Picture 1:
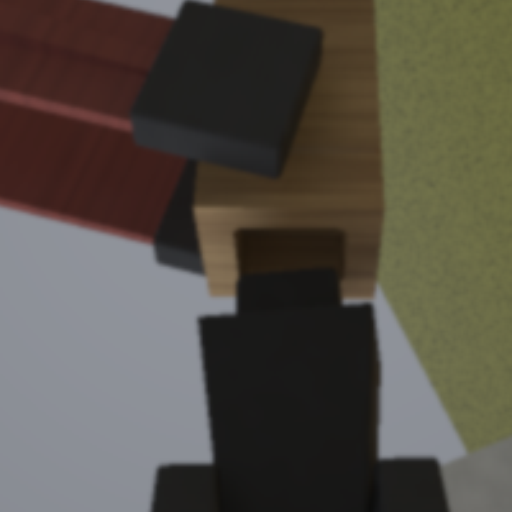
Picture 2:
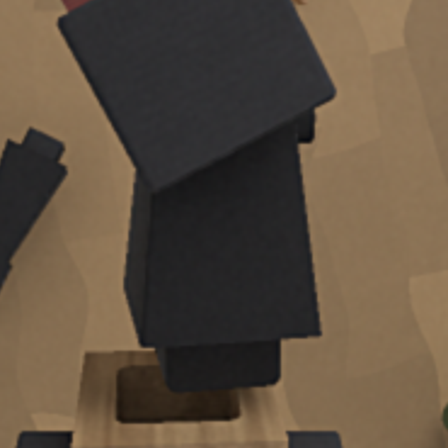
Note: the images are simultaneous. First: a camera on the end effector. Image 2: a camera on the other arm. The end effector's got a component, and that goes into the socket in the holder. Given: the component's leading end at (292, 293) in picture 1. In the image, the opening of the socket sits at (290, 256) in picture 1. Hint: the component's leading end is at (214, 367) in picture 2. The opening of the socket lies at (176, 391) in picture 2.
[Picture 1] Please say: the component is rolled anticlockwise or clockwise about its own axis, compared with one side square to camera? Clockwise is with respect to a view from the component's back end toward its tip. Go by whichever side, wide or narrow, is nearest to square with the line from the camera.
Anticlockwise
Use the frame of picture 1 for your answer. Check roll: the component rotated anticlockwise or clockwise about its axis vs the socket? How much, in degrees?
6 degrees anticlockwise
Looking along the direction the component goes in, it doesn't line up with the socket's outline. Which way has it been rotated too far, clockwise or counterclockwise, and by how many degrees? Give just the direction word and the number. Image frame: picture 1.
counterclockwise 6
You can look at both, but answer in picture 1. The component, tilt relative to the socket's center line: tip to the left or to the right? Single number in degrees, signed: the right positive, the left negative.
-3
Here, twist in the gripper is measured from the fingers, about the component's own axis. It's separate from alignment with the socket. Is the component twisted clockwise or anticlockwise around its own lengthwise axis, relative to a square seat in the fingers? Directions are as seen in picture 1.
Anticlockwise
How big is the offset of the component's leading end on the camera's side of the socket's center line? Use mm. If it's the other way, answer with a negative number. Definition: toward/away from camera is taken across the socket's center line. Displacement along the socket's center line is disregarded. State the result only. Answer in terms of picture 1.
-5
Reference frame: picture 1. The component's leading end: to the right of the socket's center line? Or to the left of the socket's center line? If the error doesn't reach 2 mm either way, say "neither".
neither
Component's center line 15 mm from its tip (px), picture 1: (295, 396)
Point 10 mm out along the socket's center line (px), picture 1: (289, 322)
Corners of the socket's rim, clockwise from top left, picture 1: (232, 227), (347, 228), (344, 283), (239, 282)
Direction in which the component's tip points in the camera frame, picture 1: [-0.02, -0.79, 0.61]
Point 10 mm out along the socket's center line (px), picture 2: (175, 316)
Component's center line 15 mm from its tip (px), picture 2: (214, 251)
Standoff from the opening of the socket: 3 mm
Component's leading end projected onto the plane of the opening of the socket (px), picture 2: (214, 389)
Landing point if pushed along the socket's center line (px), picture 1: (292, 274)
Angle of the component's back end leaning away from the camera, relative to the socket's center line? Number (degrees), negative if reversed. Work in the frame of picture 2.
3
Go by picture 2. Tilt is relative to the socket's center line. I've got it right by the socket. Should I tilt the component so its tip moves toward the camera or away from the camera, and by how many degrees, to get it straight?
Tip away from the camera, 3°
